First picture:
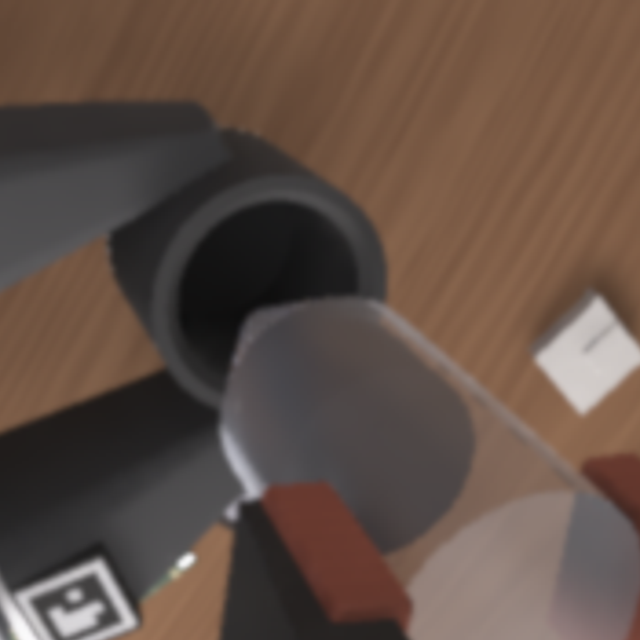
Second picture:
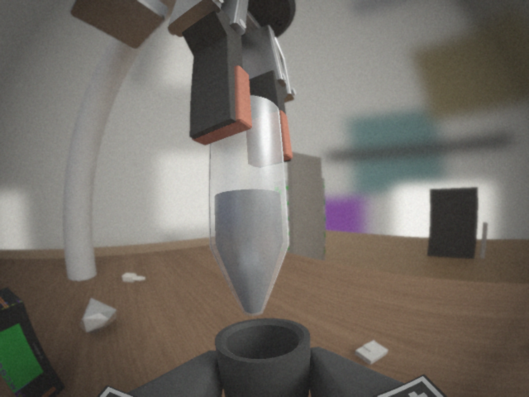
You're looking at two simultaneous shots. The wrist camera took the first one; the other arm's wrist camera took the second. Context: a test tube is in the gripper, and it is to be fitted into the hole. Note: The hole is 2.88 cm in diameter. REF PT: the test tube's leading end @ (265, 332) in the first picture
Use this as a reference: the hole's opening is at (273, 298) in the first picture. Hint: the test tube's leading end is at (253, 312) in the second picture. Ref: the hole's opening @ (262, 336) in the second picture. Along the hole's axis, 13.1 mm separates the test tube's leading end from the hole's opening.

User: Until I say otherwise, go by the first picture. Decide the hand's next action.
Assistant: Move the test tube 5.5 mm to the right. Then slide it straight in.
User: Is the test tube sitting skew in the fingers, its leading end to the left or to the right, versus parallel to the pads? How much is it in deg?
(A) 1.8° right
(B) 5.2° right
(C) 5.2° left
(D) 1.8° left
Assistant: D
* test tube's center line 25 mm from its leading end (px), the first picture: (329, 406)
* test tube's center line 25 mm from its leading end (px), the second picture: (249, 243)
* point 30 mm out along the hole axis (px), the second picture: (257, 264)
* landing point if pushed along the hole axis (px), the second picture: (255, 342)
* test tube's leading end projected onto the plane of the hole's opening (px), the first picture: (238, 301)
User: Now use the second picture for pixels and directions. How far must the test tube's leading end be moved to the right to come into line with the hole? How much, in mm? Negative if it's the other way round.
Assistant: 2.7
